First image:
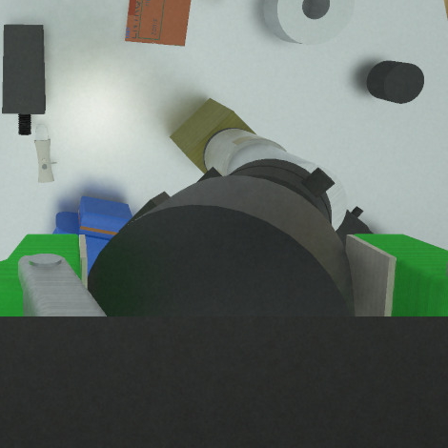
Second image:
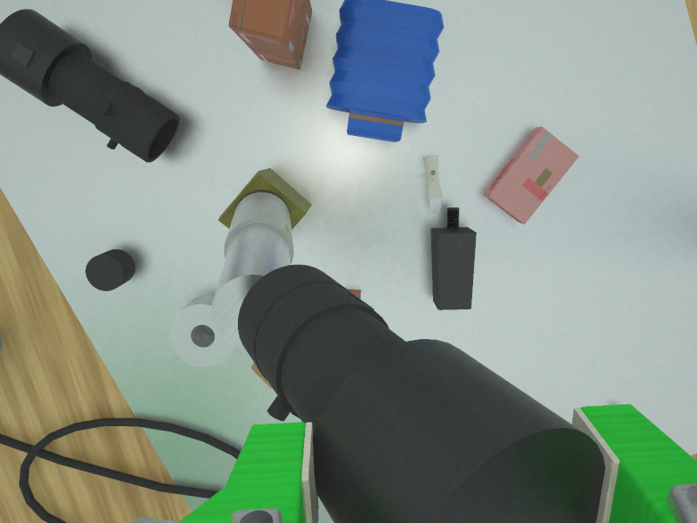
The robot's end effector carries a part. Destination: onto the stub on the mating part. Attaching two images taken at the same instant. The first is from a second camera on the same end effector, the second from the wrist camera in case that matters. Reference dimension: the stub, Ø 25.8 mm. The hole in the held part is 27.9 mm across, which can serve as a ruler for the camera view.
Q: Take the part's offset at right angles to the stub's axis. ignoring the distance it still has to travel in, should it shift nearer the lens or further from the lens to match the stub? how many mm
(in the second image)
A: further from the lens, 2.5 mm
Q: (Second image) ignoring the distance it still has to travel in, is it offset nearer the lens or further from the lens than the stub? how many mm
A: nearer the lens, 2.5 mm
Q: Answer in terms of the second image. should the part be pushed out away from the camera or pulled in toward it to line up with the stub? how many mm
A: pushed out away from the camera, 2.5 mm
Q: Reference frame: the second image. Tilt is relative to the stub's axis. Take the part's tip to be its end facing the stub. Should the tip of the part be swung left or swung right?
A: It should be swung right.
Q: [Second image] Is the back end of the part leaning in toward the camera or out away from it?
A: toward
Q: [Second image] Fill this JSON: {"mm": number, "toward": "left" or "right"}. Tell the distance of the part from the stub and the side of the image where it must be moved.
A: {"mm": 11.6, "toward": "left"}
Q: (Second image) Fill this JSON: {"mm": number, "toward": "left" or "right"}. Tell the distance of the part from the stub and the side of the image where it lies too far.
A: {"mm": 11.6, "toward": "right"}
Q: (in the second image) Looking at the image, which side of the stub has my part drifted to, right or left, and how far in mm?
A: Right, 11.6 mm
